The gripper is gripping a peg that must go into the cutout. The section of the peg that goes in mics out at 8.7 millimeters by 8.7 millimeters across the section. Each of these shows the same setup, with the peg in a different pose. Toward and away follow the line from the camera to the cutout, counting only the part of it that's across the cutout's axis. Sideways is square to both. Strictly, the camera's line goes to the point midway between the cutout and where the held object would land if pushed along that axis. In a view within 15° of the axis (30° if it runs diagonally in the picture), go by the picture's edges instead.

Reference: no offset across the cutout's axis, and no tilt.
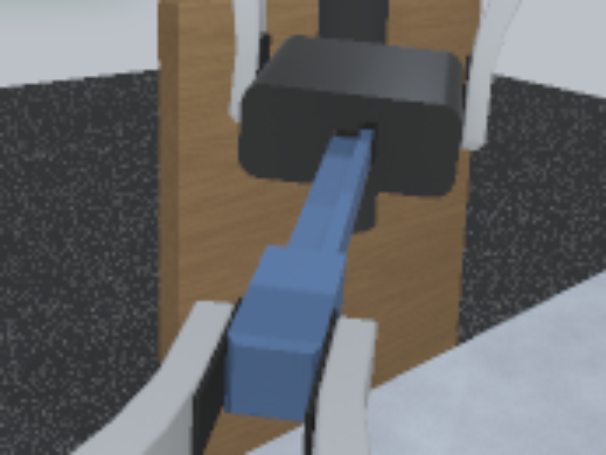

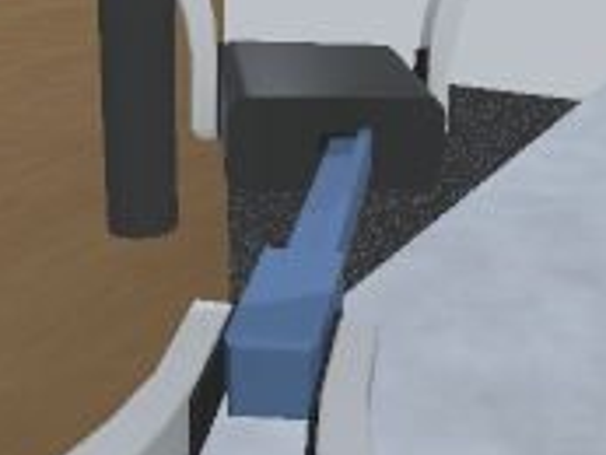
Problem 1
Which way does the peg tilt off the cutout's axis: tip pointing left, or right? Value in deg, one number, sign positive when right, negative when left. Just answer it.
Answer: 16

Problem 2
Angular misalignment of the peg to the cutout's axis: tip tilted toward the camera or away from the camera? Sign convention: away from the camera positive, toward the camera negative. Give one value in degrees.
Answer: 9

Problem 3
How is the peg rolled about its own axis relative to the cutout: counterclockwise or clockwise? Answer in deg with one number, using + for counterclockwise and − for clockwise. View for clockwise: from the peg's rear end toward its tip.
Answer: 4

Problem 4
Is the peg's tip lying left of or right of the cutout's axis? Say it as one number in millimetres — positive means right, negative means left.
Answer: 2

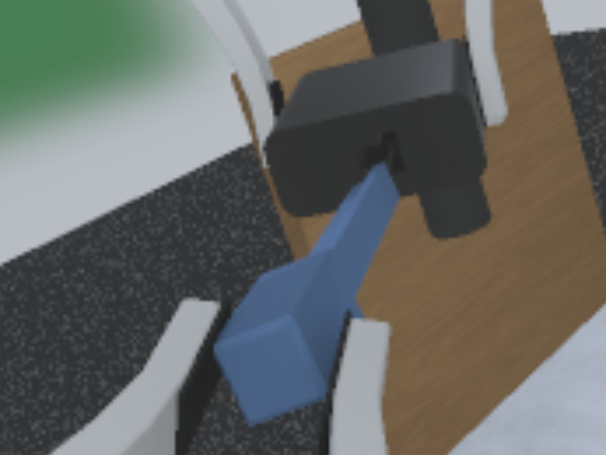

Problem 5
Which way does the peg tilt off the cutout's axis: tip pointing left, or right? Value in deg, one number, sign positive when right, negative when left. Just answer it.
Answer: 5

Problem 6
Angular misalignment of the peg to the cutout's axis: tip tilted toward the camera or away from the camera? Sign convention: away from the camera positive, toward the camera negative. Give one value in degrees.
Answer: 7

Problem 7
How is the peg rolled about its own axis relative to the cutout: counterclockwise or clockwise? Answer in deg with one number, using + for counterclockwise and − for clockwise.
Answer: 10

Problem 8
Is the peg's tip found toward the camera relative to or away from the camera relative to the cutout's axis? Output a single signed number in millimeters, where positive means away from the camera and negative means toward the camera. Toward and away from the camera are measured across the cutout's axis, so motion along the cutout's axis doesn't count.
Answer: 4
